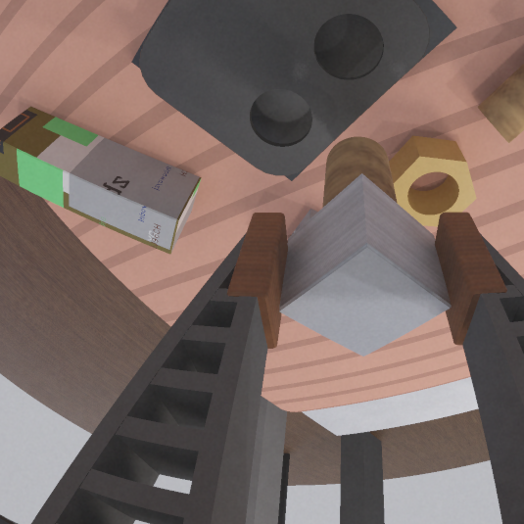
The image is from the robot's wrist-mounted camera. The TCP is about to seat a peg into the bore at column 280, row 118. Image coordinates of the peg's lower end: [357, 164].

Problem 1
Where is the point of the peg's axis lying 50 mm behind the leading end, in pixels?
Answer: [363, 267]

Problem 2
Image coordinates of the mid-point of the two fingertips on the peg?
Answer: [362, 239]

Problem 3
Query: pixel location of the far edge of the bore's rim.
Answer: [278, 146]

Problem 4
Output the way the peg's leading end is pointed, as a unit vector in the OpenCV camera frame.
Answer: [0.01, -0.58, 0.82]

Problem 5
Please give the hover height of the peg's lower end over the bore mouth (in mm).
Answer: 24 mm

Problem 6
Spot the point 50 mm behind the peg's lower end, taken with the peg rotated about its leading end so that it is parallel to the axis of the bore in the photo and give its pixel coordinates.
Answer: [363, 271]

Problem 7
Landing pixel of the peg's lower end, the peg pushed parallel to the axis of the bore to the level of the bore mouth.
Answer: [355, 133]

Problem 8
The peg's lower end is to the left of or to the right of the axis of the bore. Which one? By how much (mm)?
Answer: right, 31 mm

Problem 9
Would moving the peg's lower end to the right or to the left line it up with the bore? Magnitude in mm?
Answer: left, 31 mm

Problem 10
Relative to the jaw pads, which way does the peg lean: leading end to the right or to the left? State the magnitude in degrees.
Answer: right, 1°

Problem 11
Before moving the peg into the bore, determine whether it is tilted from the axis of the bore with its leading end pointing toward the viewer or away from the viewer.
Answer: away

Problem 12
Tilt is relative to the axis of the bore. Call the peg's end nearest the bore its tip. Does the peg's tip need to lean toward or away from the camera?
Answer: It needs to lean toward the camera.
